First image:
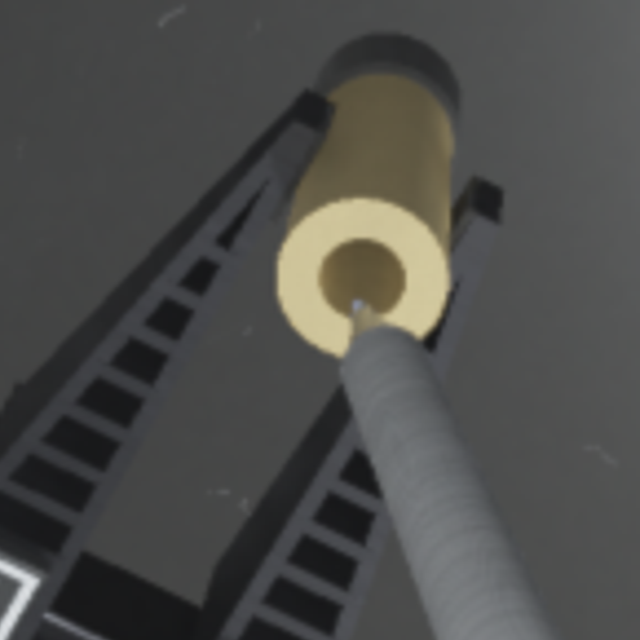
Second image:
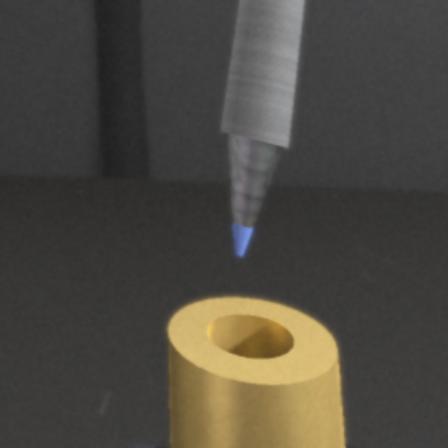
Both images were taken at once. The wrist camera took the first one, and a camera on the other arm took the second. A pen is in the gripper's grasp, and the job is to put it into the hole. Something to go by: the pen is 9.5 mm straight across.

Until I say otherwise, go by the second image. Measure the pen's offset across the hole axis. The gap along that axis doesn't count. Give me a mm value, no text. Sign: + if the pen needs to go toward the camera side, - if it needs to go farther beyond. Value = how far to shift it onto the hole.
1.1
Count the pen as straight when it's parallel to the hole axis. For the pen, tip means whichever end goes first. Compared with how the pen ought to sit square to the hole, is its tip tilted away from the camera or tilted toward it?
Toward it
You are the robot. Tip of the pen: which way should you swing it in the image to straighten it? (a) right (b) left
a
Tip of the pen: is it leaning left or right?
Left.
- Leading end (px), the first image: x=357, y=303
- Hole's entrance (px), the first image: x=362, y=279
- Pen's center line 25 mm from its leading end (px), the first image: x=404, y=414
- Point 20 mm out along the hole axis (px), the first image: x=350, y=363
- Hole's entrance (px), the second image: x=249, y=335
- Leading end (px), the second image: x=238, y=255
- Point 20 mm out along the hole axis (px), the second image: x=241, y=168
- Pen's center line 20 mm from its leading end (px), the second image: x=258, y=101
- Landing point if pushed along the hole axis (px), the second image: x=242, y=329
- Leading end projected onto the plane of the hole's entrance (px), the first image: x=362, y=268
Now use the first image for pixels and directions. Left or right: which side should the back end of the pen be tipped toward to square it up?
Left
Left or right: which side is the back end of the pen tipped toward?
Right
